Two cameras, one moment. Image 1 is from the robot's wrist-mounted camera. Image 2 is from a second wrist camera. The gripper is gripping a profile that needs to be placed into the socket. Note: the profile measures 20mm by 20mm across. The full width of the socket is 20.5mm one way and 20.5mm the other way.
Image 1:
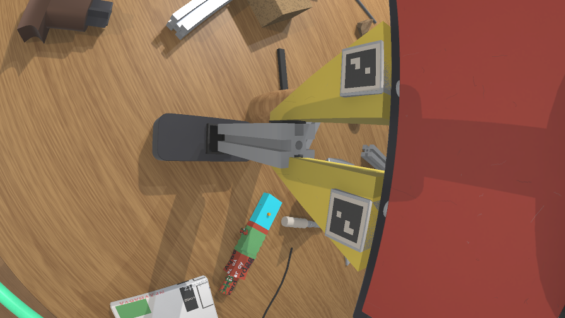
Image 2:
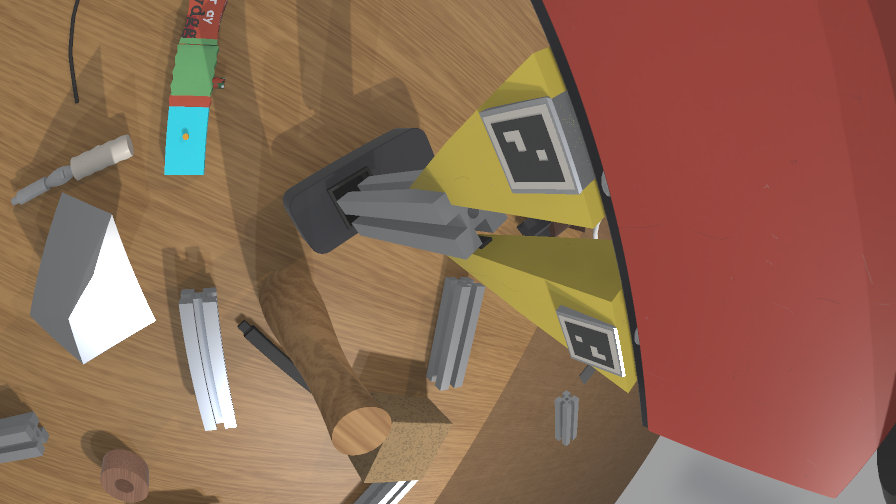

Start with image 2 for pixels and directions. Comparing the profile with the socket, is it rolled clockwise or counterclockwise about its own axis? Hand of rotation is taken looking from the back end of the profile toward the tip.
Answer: counterclockwise

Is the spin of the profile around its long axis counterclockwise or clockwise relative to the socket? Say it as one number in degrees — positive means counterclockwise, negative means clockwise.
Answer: 5

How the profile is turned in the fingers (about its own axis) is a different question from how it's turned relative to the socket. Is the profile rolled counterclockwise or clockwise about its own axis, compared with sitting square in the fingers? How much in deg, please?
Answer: counterclockwise, 5 degrees

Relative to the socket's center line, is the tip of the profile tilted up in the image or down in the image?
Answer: down

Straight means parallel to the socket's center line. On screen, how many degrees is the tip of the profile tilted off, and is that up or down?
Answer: 8°, down

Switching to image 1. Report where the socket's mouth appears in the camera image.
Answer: (221, 139)

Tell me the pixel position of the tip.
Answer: (230, 137)

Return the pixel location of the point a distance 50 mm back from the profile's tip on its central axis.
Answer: (264, 141)

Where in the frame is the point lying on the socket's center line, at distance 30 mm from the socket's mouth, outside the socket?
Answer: (240, 136)

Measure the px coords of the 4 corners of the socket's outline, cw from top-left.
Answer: (210, 125), (233, 127), (232, 152), (209, 151)

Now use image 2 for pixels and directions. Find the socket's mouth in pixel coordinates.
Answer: (358, 198)

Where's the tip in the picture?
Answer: (364, 205)

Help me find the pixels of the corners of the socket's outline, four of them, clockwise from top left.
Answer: (332, 191), (367, 170), (383, 205), (350, 226)

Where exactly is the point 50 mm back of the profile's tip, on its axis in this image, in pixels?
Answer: (418, 208)

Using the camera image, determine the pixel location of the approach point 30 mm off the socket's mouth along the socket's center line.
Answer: (382, 209)

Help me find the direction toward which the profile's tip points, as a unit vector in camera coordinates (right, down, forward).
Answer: [-0.57, -0.12, 0.81]

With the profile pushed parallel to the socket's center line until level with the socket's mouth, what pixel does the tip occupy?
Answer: (356, 202)

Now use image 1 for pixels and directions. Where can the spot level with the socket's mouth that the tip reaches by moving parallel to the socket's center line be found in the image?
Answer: (223, 138)
